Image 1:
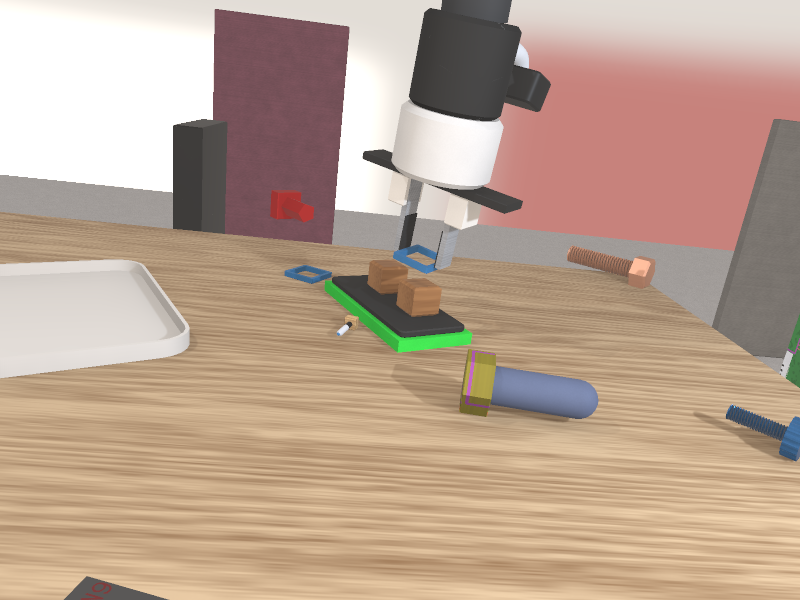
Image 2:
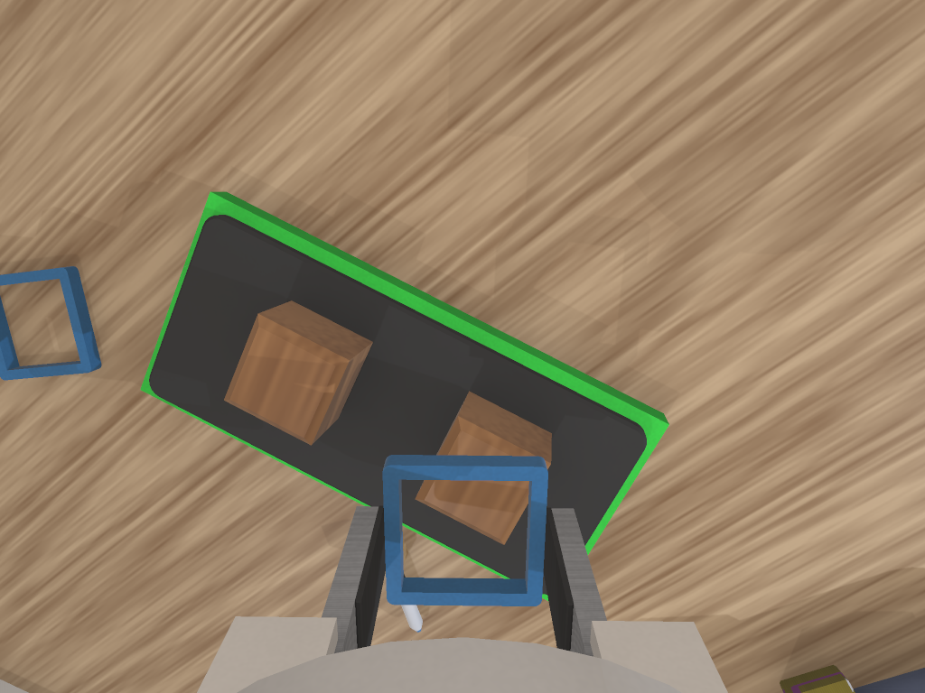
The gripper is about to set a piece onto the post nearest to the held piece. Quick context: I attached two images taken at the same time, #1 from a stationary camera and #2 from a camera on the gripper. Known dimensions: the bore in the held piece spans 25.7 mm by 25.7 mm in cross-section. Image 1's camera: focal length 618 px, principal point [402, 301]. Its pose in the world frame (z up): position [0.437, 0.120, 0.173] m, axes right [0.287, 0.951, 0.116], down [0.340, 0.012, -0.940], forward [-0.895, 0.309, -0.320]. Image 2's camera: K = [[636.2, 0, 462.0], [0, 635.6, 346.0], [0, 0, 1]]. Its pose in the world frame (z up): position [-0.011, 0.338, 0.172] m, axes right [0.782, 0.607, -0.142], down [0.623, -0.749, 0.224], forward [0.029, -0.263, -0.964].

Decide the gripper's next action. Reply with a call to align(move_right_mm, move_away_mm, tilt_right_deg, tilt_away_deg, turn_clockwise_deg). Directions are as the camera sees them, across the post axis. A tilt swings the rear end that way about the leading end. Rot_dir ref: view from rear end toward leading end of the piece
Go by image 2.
align(1.0, -1.4, -8, -2, 25)
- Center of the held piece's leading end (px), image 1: [421, 261]
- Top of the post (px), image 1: [420, 282]
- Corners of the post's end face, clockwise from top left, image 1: [403, 279], [425, 278], [438, 286], [415, 287]
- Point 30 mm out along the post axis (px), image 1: [425, 244]
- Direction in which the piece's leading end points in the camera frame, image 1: [-0.19, 0.88, 0.44]
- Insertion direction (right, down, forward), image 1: [-0.12, 0.94, 0.32]
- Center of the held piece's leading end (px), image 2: [464, 524]
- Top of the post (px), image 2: [480, 485]
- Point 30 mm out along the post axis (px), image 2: [461, 556]
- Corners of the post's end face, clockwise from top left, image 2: [460, 430], [539, 470], [499, 539], [424, 500]
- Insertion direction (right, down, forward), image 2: [0.14, -0.22, 0.96]
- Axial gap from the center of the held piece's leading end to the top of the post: 16.5 mm
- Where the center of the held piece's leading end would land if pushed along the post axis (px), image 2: [474, 489]
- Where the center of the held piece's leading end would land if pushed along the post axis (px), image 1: [418, 282]
